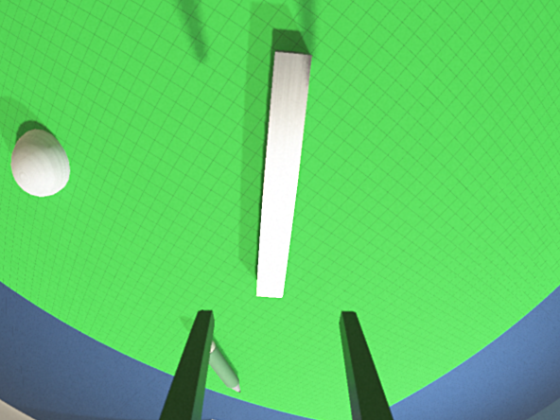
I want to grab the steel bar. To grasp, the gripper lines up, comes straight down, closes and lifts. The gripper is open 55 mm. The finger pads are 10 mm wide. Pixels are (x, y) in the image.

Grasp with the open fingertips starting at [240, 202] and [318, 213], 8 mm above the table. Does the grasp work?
Yes.
